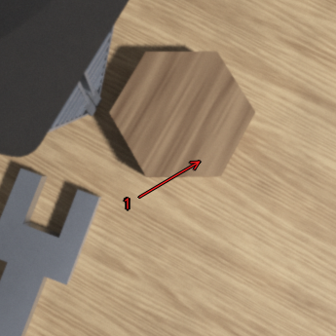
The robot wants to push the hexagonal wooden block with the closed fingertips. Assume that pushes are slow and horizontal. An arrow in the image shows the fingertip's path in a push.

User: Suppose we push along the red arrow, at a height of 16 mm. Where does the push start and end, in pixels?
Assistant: From (139, 197) to (199, 161)

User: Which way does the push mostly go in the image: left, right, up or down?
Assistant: right

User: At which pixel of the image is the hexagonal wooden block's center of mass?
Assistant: (180, 115)

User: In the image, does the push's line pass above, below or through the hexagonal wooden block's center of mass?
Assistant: Below it

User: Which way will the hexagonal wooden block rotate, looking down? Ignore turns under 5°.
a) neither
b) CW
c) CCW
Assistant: c
